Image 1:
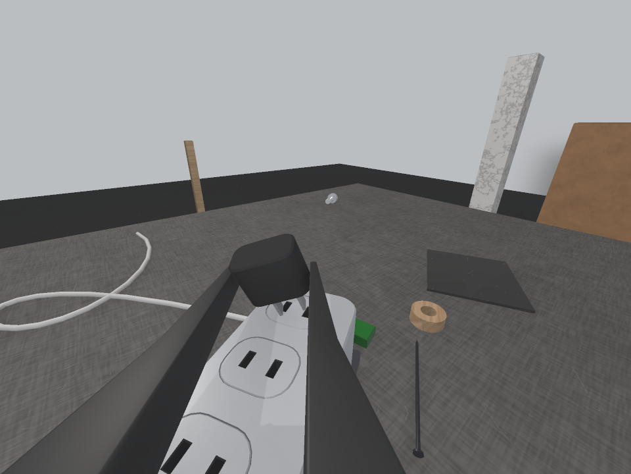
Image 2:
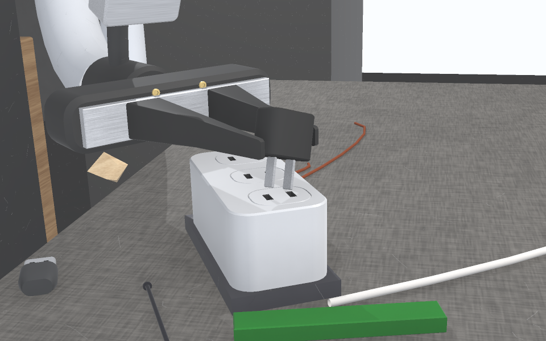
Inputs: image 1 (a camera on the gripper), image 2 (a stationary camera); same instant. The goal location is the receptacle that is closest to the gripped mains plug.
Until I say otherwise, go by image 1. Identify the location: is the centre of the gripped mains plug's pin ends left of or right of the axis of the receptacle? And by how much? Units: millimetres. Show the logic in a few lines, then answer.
Leading end at (293, 308), receptacle at (296, 309)
Gap along the axis ≈ 2.8 mm
Pushed straight in, it lands at (293, 312)
Its miss has a component of 3.5 px left
Scale that way ≈ 1.87 px/mm
Offset = 3.5 / 1.87 = 1.9 mm
Answer: Left, 1.9 mm
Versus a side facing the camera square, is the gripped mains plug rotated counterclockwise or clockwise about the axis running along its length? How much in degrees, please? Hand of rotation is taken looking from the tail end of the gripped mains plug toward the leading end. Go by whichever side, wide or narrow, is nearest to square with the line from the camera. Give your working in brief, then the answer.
Across its leading end, its midline runs from (280, 311) to (306, 305)
Square to the camera, that would run from (281, 315) to (305, 301)
So it's rolled about 25° clockwise
Answer: Clockwise, 25 deg
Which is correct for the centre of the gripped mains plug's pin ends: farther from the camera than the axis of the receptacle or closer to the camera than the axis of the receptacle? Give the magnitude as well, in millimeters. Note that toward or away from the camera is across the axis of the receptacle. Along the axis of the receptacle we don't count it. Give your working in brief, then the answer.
Image 1: leading end at (293, 308), receptacle at (296, 309)
Image 2: leading end at (278, 188), receptacle at (279, 195)
Let g be the gap along the axis, d the offset away from image 1's camera, and s the offset to the right in image 1
s ≈ -1.8 mm
In image 1 it looks 0.4 mm out along the axis: 0.77 g + 0.64 d + 0.01 s = 0.4
In image 2 it looks 3.7 mm out along the axis: 0.94 g - 0.25 d - 0.24 s = 3.7
Solving: g = 2.8 mm, d = -2.7 mm
Answer: Closer, 2.7 mm
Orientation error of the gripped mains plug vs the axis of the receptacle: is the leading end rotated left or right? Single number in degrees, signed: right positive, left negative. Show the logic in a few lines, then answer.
Leading end at (293, 308)
30 mm back along its center line: (270, 267)
If it were straight, that would be at (291, 258)
The difference has a component of 21.0 px left
At about 2.15 px/mm, that's 21.0 / 2.15 = 9.8 mm
Its tail end leans asin(9.8 / 30) = 19° that way, so its leading end points right
Answer: 19
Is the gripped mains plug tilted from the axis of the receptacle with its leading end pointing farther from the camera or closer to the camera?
Farther
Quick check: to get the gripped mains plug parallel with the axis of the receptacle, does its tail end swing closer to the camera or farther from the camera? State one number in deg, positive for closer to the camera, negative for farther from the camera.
-10
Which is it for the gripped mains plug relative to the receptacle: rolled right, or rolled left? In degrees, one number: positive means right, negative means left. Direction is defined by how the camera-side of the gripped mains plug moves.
21
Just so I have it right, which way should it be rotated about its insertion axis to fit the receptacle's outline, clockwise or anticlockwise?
Clockwise
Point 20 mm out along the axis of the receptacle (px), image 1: (296, 277)
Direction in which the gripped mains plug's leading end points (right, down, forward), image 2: [-0.10, 0.99, -0.04]
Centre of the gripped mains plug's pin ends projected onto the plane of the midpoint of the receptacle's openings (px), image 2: (278, 193)
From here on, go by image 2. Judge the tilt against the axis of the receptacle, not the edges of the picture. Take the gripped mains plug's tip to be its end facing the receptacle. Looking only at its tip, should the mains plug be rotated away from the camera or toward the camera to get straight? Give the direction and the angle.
Away from the camera, 20°
